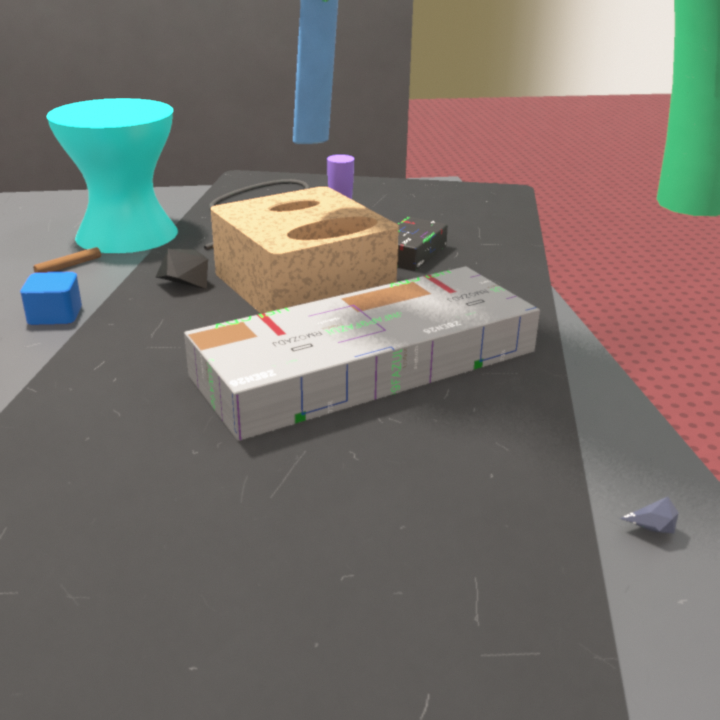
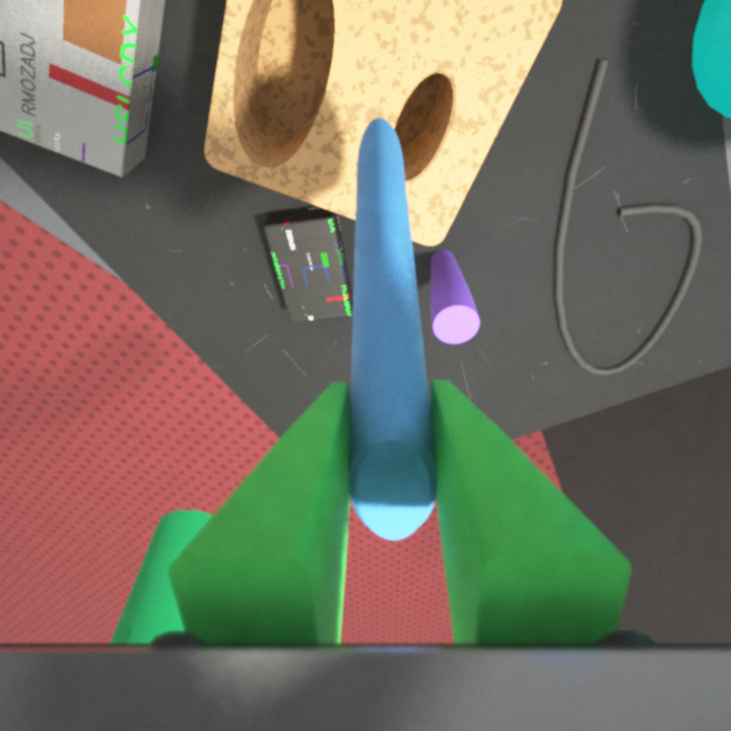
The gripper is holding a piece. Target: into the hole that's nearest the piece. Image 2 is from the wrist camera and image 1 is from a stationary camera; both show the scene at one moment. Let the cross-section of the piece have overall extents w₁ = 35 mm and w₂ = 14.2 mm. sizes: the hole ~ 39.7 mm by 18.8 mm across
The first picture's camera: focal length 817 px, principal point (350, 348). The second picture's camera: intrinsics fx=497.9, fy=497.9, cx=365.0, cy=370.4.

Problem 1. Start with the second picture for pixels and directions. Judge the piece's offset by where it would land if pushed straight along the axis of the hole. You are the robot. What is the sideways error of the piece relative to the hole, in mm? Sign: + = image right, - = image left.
-15.0 mm

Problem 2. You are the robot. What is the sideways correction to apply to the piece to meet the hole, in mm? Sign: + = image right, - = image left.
+15.0 mm

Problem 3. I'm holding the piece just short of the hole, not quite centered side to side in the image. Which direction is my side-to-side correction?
Rightward.

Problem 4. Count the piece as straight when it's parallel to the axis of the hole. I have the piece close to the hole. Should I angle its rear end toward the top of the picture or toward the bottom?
Top

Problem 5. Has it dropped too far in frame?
Yes

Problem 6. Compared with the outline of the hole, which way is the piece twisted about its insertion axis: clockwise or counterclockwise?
It's twisted counterclockwise.
